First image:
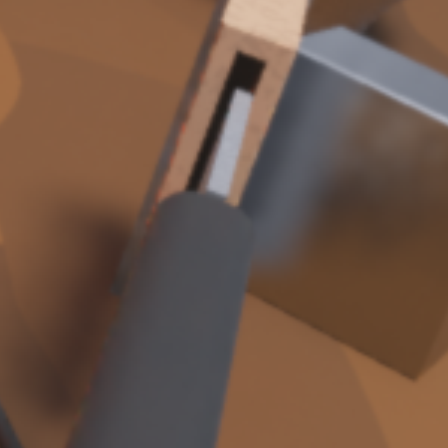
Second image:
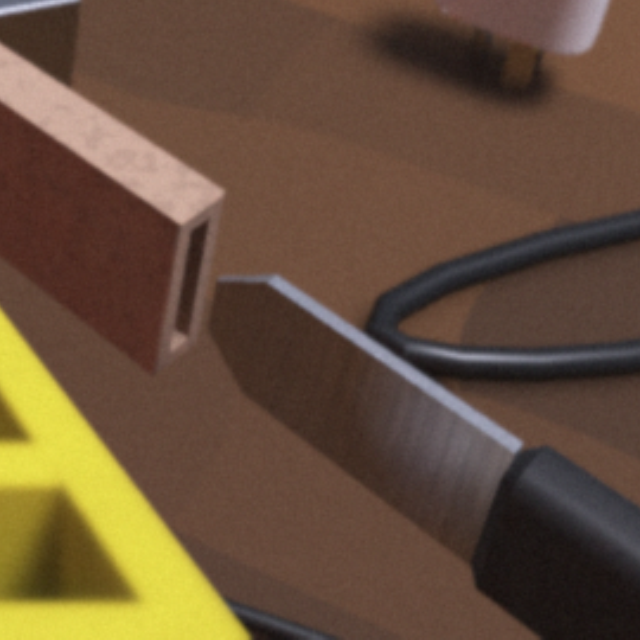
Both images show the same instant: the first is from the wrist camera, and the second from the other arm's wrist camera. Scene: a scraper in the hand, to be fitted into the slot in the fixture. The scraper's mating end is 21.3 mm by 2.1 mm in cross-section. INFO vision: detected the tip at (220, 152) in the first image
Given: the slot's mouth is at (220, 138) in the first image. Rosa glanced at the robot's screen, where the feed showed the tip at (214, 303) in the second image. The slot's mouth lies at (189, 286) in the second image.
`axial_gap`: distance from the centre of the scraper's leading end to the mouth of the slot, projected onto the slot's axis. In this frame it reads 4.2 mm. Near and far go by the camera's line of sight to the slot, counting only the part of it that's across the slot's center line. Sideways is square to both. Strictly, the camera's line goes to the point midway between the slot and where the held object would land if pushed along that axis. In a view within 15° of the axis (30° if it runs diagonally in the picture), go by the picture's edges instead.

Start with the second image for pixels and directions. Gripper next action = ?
It's lined up and straight, so slide it straight in.
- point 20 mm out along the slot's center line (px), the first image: (205, 189)
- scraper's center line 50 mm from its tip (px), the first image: (174, 310)
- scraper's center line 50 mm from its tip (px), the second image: (539, 538)
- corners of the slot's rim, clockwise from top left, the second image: (190, 230), (209, 217), (187, 338), (169, 352)
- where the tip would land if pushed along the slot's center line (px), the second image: (191, 286)
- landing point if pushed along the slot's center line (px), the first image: (222, 142)
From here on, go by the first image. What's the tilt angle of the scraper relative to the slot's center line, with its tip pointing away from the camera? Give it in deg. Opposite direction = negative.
-0.1
